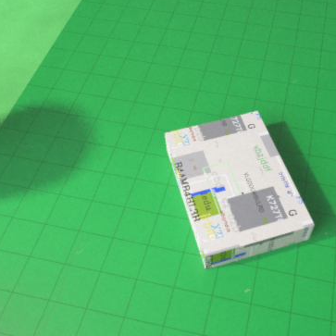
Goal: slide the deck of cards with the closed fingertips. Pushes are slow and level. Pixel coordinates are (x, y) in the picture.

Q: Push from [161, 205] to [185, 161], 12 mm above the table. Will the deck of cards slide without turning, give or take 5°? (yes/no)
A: no
